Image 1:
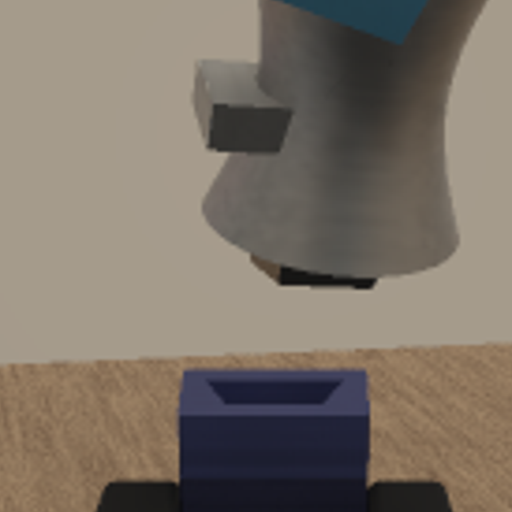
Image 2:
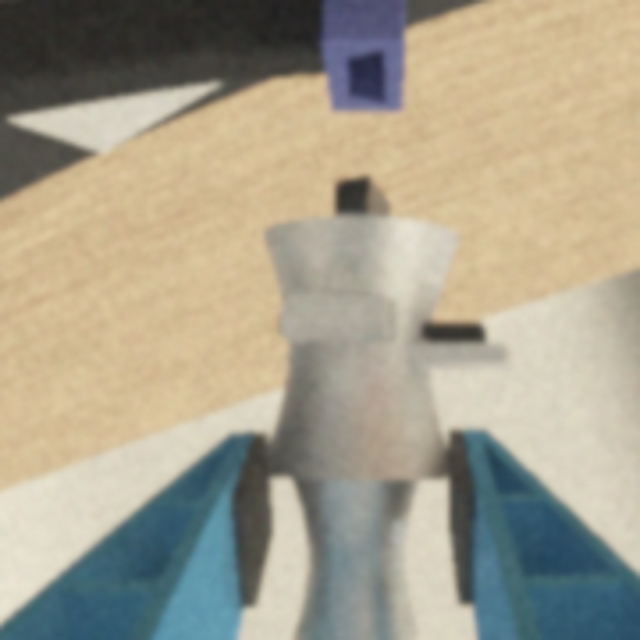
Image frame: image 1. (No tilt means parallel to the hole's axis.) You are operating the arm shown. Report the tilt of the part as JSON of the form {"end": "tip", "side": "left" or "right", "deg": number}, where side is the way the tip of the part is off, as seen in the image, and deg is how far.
{"end": "tip", "side": "left", "deg": 8}
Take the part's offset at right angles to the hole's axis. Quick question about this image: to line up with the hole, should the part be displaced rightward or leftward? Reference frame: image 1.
It should be displaced leftward.
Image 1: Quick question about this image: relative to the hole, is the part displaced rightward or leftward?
It's displaced rightward.
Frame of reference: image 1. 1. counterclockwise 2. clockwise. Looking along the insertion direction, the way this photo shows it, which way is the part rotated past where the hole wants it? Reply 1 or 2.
1
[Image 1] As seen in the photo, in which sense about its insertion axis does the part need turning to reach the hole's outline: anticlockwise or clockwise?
clockwise
